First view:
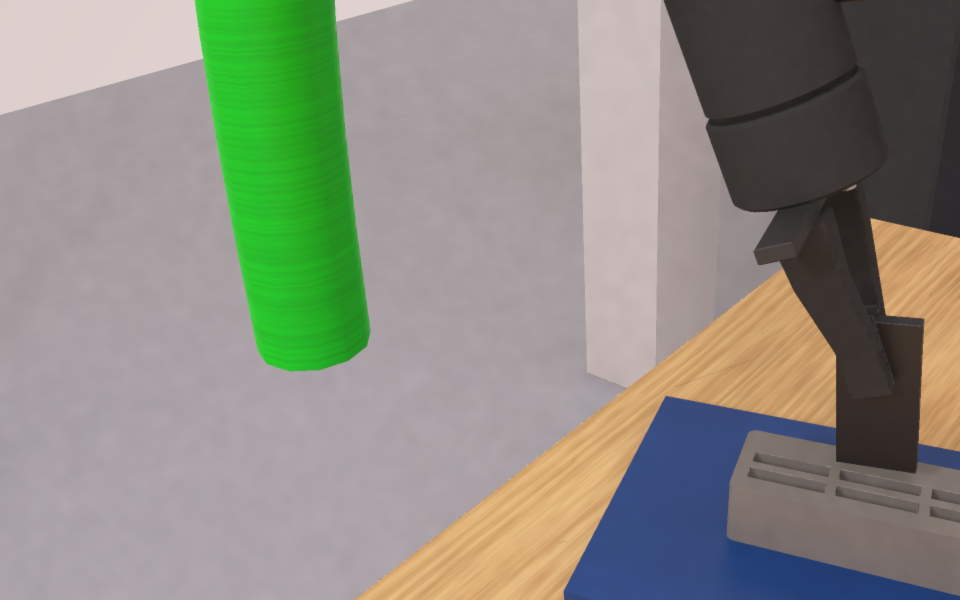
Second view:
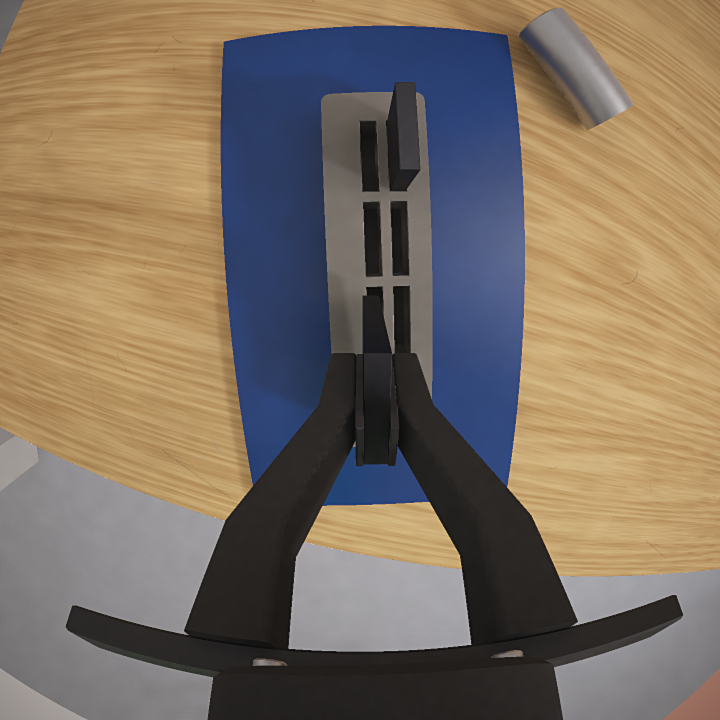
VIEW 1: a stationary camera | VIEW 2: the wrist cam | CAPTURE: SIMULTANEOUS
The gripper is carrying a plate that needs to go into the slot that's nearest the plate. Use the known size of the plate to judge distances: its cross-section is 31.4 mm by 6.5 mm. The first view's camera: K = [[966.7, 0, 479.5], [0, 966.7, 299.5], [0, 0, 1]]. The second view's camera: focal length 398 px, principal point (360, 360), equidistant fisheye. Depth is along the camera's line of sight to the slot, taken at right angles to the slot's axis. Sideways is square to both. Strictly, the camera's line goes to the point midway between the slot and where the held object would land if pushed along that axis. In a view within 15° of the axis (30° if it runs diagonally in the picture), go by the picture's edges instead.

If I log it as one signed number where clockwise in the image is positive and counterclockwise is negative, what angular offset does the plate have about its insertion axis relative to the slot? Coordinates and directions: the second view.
2°

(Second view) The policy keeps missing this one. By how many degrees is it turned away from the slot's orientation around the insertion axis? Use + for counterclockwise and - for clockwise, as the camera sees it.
-2°

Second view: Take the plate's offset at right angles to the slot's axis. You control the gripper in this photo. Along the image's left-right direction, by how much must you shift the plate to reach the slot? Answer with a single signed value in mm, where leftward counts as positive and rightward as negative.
-2 mm

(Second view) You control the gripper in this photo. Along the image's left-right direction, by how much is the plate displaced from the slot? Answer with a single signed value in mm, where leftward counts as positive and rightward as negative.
+2 mm

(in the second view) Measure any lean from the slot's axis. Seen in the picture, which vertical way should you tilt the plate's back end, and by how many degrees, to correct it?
Up, 5°

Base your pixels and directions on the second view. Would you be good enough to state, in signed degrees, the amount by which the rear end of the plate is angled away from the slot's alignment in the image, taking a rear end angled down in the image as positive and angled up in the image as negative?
+5°

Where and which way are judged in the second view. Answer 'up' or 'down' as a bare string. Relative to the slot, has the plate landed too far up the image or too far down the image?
down
